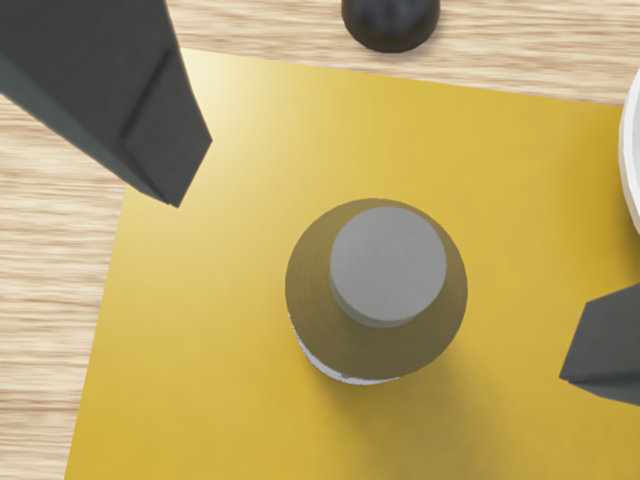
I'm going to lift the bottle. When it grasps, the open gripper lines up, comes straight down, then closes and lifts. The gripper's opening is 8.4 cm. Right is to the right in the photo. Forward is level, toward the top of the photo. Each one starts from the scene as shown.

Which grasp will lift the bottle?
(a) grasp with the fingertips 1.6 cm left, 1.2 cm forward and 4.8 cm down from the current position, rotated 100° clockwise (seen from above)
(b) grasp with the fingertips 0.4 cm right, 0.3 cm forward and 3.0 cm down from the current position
(b)

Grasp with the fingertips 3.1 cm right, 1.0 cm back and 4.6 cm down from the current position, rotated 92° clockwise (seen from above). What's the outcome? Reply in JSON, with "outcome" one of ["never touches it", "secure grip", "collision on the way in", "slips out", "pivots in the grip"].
{"outcome": "never touches it"}

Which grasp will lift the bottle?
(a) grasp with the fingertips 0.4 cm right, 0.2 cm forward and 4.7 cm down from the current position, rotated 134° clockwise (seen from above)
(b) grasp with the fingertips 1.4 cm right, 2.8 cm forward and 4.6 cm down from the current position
(a)

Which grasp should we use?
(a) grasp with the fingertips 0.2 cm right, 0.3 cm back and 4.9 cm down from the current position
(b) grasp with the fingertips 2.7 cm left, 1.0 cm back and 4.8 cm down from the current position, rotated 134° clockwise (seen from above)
(a)

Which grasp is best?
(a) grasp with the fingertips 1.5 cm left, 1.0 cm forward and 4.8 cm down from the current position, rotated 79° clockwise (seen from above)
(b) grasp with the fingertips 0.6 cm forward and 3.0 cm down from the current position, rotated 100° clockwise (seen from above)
(b)
